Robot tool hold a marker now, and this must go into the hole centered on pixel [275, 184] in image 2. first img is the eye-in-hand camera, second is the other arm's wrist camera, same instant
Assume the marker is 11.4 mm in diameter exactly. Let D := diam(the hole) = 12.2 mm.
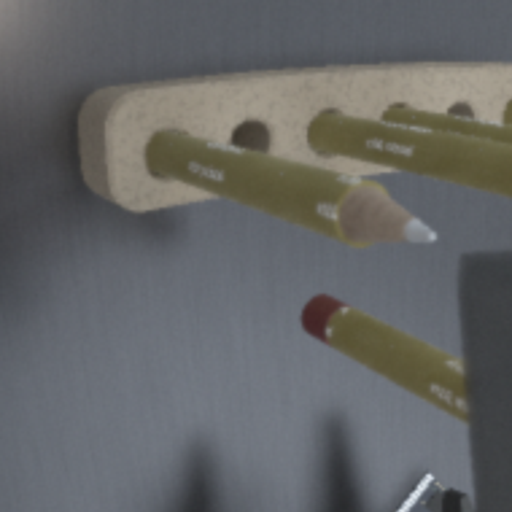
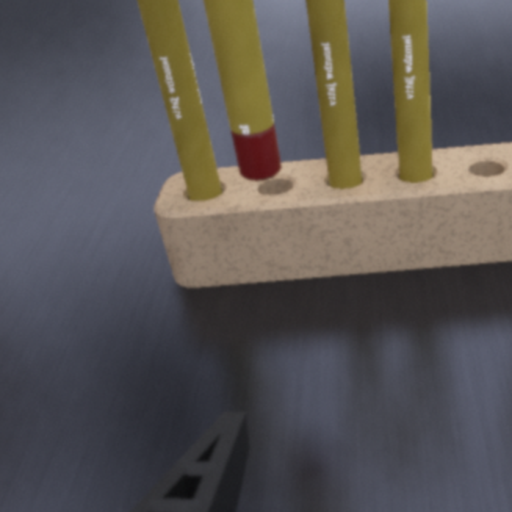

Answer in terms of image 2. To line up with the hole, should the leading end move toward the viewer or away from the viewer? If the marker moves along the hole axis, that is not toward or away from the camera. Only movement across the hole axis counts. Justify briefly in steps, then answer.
Image 2: leading end at (261, 172), hole at (275, 184)
Image 1: leading end at (318, 314), hole at (252, 142)
Let g be the gap along the axis, d the offset away from image 2's camera, and s the offset to the right in image 2
s ≈ -3.4 mm
In image 2 it looks 3.7 mm out along the axis: 0.88 g + 0.47 d = 3.7
In image 1 it looks 39.3 mm across the axis (down is positive): -0.89 d - 0.46 s = 39.3
Solving: g = 26.8 mm, d = -42.4 mm
So: away
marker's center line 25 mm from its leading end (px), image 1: (370, 341)
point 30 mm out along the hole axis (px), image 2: (260, 101)
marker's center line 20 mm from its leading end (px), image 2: (247, 102)
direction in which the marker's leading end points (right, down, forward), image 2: [0.07, 0.81, 0.58]
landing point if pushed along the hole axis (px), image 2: (276, 254)
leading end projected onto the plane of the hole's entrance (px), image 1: (271, 289)
